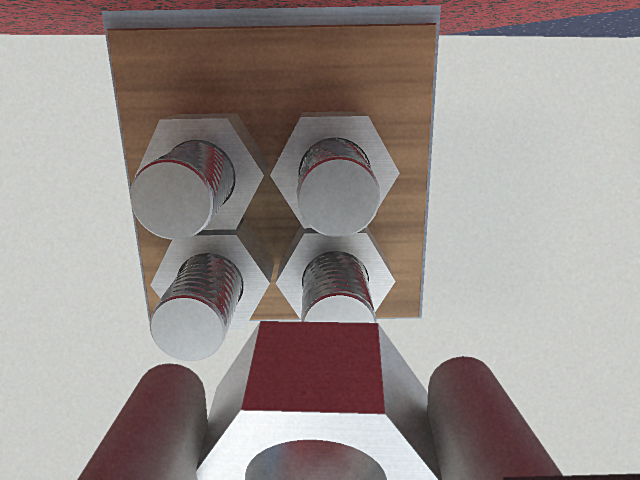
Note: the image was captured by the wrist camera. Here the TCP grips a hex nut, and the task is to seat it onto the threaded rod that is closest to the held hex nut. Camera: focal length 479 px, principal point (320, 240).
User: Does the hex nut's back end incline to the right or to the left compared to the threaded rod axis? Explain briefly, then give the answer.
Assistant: Leading end at (321, 388)
10 mm back along its center line: (318, 430)
If it were straight, that would be at (321, 421)
The difference has a component of 3.2 px to the left
At about 5.2 px/mm, that's 3.2 / 5.2 = 0.6 mm
Its back end leans asin(0.6 / 10) = 3° that way, so its leading end points to the right
Answer: Left
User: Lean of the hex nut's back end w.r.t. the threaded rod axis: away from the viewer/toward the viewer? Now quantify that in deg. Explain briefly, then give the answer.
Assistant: If it were straight, the hex nut would be seen about 37° from end-on
It's seen about 51° from end-on
Its back end leans 51 - 37 = 14° away from the viewer, so its leading end points toward the viewer
Answer: Away, 14°
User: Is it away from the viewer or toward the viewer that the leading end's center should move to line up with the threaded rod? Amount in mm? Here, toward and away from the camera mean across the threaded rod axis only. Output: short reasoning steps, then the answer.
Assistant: Leading end at (321, 388), threaded rod at (339, 327)
Gap along the axis ≈ 44.1 mm
Pushed straight on, it lands at (320, 296)
Its miss has a component of 32.5 px toward the viewer
Scale that way ≈ 2.96 px/mm
Offset = 32.5 / 2.96 = 11.0 mm
Answer: Away, 11.0 mm
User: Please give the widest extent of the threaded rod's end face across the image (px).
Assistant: 71 px
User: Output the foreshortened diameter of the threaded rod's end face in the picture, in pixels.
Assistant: 62 px
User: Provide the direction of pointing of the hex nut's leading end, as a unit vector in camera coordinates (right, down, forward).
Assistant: [0.05, -0.55, 0.84]
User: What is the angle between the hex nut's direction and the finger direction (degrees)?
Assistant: 18°
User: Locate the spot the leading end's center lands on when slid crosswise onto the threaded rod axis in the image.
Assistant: (347, 429)
